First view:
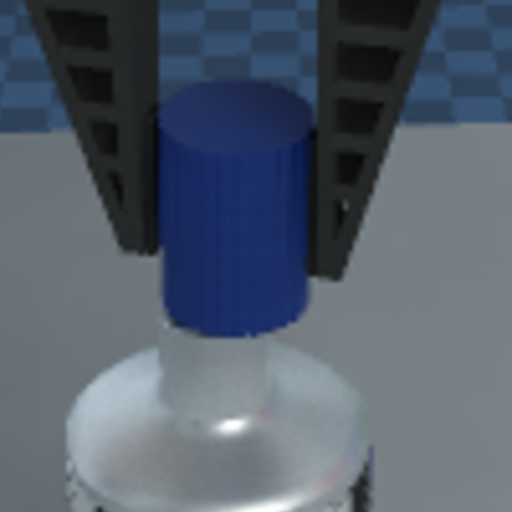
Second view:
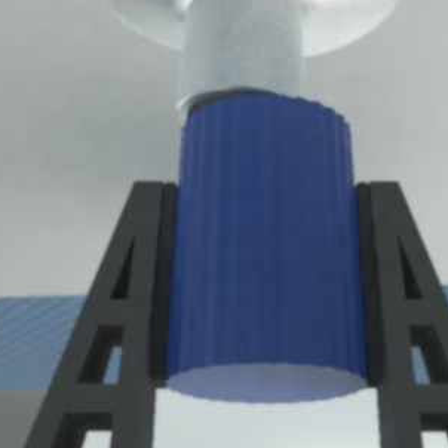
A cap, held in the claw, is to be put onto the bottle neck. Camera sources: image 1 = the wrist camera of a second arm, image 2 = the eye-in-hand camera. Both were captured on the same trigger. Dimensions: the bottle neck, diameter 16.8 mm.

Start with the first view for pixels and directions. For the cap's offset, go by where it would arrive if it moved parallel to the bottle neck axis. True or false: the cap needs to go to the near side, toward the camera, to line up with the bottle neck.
False
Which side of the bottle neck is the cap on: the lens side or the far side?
the lens side
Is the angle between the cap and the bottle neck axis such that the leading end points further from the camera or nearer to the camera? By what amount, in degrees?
0 degrees
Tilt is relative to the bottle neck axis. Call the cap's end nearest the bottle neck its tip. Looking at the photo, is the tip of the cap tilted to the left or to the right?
To the left.
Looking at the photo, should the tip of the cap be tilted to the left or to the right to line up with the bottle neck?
To the right.
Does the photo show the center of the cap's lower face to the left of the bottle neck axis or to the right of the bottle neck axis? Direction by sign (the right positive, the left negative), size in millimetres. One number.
+3.5
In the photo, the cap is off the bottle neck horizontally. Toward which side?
The right side
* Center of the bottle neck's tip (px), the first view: (212, 303)
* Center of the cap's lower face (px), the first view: (235, 295)
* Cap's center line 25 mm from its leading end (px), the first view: (236, 146)
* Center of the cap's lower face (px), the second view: (266, 134)
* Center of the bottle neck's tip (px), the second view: (238, 118)
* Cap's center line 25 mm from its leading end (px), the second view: (266, 339)
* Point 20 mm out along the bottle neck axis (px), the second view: (229, 273)
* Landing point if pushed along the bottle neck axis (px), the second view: (266, 120)
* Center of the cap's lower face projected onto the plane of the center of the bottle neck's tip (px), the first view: (236, 306)
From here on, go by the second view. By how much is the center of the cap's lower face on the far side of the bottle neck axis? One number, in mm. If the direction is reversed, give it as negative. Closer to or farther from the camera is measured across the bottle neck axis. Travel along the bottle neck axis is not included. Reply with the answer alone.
+0.2
